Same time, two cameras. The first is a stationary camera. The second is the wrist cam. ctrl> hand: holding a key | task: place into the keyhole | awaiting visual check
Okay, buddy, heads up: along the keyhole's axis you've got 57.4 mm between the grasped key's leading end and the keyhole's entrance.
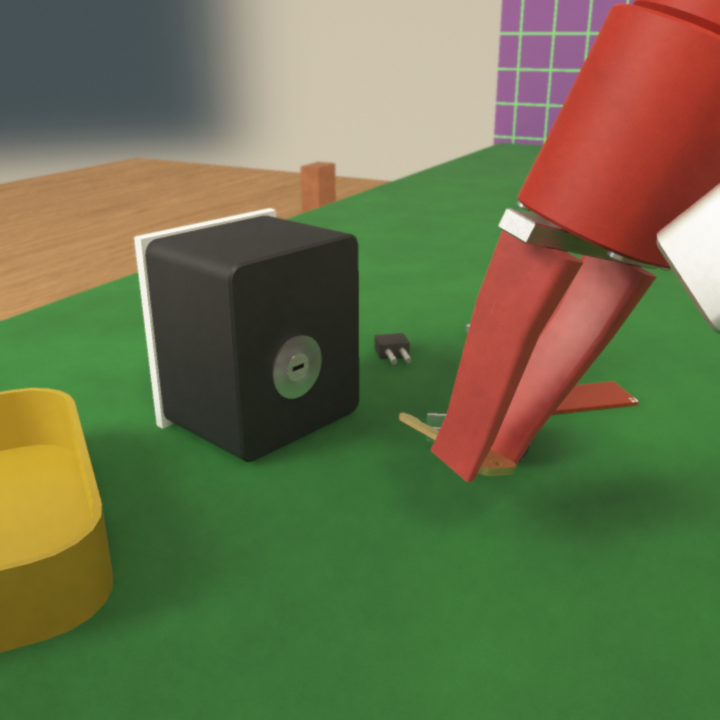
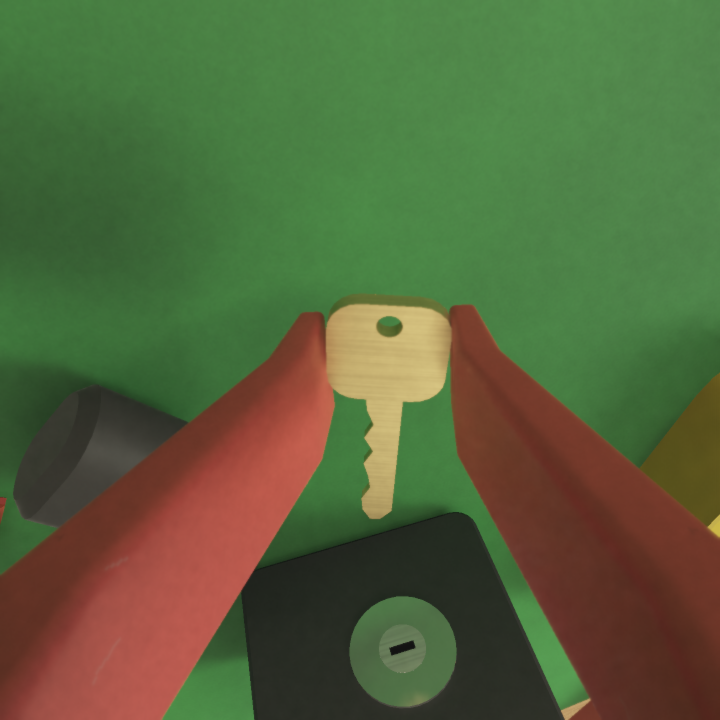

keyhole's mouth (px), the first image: (298, 367)
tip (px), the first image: (401, 414)
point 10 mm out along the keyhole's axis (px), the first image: (314, 373)
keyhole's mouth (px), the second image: (402, 647)
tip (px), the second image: (374, 515)
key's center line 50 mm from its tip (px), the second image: (390, 312)
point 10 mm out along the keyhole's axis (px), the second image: (399, 631)
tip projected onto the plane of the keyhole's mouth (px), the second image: (398, 636)
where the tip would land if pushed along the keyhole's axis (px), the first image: (298, 373)
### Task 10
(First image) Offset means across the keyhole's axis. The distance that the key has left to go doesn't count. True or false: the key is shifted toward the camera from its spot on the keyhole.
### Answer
False
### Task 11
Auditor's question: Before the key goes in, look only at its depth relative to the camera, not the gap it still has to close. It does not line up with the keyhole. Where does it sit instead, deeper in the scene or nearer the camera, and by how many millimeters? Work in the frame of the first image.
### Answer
Deeper in the scene, 2 mm
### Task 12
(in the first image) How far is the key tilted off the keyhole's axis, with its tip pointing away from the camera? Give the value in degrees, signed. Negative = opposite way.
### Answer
8
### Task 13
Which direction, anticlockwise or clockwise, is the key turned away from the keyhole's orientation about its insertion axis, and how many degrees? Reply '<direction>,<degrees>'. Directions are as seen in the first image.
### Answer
clockwise,17
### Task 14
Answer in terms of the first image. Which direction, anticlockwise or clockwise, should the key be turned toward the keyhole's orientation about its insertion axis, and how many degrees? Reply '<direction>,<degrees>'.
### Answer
anticlockwise,17
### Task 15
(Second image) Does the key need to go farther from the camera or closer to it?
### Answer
Closer to the camera, by 3 mm.
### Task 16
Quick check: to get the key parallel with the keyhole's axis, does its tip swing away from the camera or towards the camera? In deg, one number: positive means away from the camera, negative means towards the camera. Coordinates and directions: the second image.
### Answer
1
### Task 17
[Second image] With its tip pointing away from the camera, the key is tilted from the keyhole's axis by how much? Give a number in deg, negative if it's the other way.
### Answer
-1
